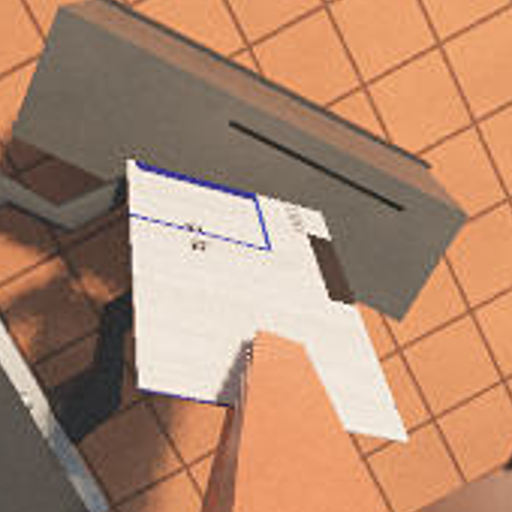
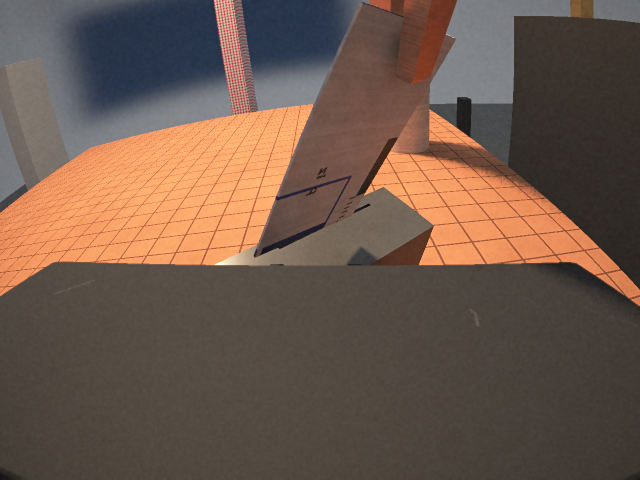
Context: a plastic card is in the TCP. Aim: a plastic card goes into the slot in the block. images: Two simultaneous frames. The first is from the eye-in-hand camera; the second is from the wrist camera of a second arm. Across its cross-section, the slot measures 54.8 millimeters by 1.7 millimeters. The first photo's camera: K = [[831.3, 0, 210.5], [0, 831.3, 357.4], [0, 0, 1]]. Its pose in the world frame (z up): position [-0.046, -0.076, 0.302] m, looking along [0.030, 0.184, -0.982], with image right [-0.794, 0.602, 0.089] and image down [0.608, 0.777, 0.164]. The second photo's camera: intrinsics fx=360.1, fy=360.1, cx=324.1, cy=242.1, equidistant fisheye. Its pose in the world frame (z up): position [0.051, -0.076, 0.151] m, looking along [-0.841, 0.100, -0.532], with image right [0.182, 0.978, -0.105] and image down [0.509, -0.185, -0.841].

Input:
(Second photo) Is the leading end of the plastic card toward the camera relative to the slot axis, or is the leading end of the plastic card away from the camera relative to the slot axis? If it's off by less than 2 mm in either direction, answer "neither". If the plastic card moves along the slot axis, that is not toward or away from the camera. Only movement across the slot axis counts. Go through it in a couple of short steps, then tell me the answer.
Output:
The second photo: tip at [308, 233], slot at [327, 224]
The first photo: tip at [226, 187], slot at [318, 167]
Let g be the gap along the axis, d the offset away from the second photo's camera, and s the offset to the right in the second photo
s ≈ -7.9 mm
In the second photo it looks -4.5 mm out along the axis: 0.74 g + 0.68 d + 0.02 s = -4.5
In the first photo it looks -23.9 mm across the axis (right is positive): 1.0 d = -23.9
Solving: g = 16.1 mm, d = -23.9 mm
Final answer: toward

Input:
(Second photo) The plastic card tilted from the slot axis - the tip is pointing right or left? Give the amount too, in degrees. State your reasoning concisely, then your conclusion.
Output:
Tip at [308, 233]
50 mm back along its center line: [364, 125]
If it were straight, that would be at [316, 115]
The difference has a component of 49.0 px right
At about 3.28 px/mm, that's 49.0 / 3.28 = 14.9 mm
Its tail end leans asin(14.9 / 50) = 17° that way, so its tip points left
Final answer: left, 17°

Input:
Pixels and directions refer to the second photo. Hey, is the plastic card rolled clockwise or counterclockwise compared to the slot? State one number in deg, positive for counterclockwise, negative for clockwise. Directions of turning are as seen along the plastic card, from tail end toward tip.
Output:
+7

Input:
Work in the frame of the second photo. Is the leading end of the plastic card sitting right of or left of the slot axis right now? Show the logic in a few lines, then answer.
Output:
Tip at [308, 233], slot at [327, 224]
Gap along the axis ≈ 16.0 mm
Pushed straight in, it lands at [306, 261]
Its miss has a component of 17.7 px left
Scale that way ≈ 2.26 px/mm
Offset = 17.7 / 2.26 = 7.8 mm
Final answer: left

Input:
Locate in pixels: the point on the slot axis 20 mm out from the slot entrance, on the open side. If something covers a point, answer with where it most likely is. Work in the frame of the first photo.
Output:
[324, 184]

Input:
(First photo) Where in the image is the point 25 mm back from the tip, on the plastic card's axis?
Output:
[238, 238]

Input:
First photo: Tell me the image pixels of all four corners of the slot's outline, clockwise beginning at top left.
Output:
[233, 121], [403, 207], [400, 212], [230, 126]

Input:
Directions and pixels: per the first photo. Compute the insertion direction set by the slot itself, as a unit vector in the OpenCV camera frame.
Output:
[0.04, -0.42, 0.91]

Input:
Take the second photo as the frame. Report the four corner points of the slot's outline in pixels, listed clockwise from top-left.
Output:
[278, 246], [367, 203], [370, 205], [280, 248]

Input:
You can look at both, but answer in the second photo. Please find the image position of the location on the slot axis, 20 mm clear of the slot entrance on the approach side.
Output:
[331, 190]

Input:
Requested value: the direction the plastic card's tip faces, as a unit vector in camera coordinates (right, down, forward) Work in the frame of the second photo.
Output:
[-0.37, 0.65, 0.66]

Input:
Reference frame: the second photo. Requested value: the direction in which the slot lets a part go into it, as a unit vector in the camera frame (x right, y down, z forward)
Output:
[-0.08, 0.70, 0.71]

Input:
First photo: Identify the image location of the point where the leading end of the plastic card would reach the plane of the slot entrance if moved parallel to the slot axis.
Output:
[228, 174]
